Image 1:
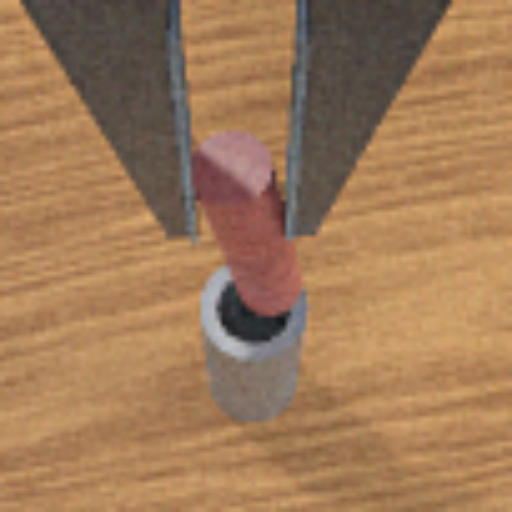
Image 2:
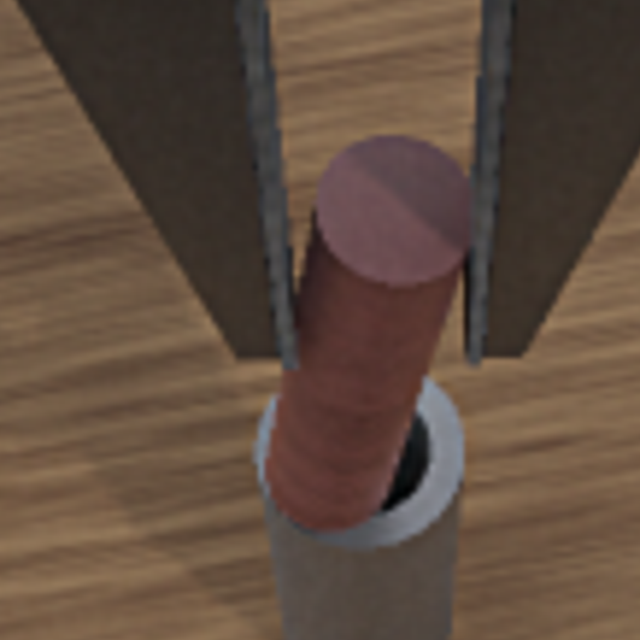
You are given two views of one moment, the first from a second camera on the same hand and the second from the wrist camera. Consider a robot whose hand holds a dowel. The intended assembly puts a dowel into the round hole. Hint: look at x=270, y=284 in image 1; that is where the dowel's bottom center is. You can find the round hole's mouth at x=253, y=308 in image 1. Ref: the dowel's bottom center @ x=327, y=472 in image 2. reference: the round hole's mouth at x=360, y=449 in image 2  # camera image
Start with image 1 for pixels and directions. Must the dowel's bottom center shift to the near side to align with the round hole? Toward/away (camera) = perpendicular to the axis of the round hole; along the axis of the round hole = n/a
Yes

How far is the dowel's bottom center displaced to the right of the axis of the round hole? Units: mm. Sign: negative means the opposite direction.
2

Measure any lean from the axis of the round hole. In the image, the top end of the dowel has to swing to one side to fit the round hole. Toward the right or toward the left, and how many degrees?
Toward the right, 7°

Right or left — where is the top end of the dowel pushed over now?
It is pushed over to the left.
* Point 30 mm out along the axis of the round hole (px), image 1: x=255, y=219
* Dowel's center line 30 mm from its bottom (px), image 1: x=238, y=191
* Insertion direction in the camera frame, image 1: [0.00, 0.19, 0.98]
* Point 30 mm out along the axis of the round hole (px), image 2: x=352, y=237
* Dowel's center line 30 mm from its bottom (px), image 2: x=383, y=261
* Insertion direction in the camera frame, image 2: [0.00, 0.24, 0.97]
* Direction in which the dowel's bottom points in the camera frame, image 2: [-0.13, 0.24, 0.96]
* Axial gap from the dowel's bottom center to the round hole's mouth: 2 mm
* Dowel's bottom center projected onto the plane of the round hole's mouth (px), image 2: x=328, y=484
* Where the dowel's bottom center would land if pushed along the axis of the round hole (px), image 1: x=269, y=290

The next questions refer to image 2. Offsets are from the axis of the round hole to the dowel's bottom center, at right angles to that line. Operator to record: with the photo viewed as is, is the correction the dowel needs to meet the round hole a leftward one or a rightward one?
Rightward

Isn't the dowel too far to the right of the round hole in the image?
No
